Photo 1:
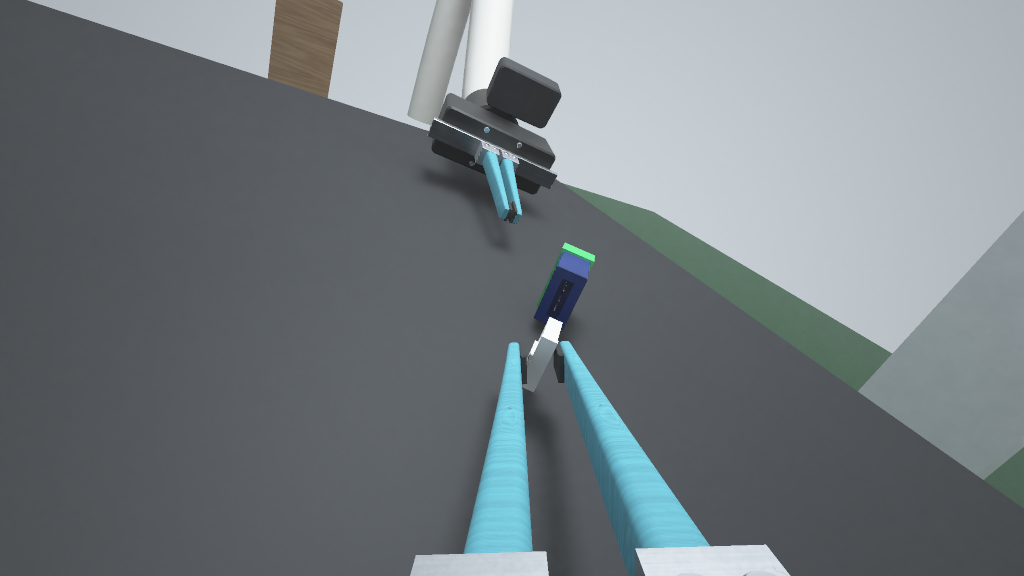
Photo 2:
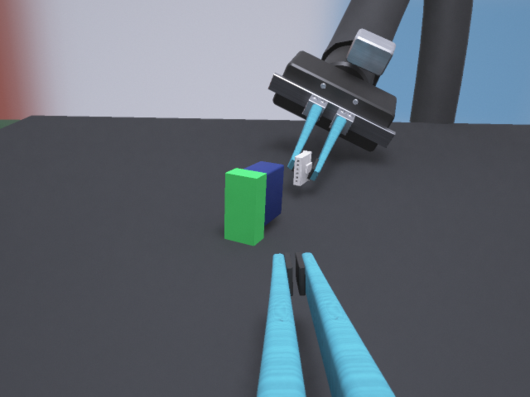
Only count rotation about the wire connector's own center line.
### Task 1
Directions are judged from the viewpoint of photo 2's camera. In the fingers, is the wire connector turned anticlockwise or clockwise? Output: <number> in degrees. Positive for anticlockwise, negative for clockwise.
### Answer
23
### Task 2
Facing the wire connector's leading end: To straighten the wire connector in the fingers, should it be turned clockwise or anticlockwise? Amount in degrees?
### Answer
Clockwise, 23 degrees
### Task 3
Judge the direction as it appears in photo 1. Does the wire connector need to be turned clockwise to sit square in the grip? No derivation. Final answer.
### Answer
No
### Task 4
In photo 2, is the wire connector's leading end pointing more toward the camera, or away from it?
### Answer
Toward
